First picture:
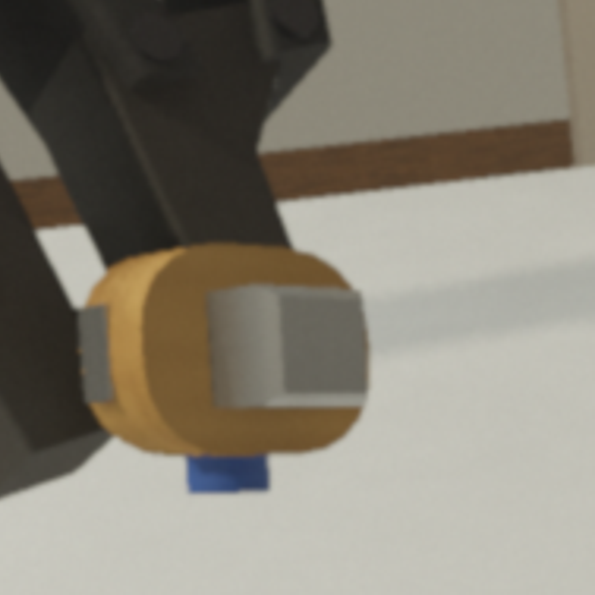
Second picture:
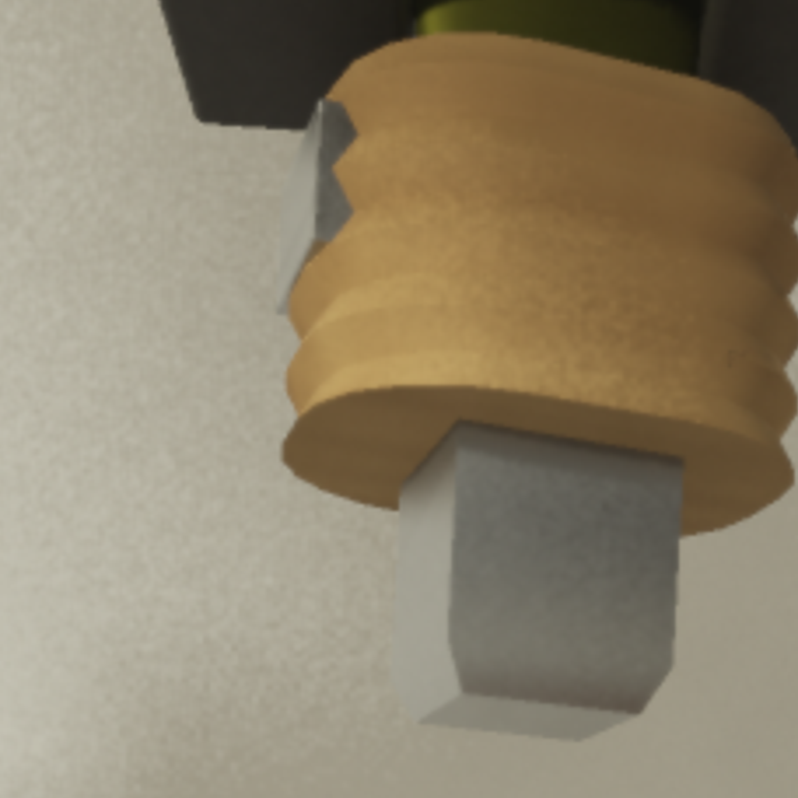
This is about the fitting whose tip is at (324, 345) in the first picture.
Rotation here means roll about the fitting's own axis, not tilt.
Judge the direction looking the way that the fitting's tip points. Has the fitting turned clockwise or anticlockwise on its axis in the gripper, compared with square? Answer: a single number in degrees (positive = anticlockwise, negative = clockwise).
17
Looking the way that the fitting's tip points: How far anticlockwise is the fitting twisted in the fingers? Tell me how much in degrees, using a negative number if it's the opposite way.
17
